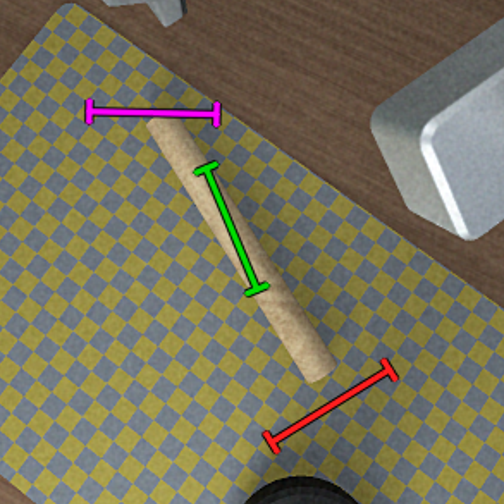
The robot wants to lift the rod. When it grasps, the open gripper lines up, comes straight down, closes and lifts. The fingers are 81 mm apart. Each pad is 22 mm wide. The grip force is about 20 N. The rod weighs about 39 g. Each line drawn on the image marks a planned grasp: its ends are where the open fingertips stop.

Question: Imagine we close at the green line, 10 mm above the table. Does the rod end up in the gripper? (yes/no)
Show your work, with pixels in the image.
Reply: Open fingertips: [206, 168] and [256, 289]
Way in: a finger hits the rod at [193, 169].
Answer: no
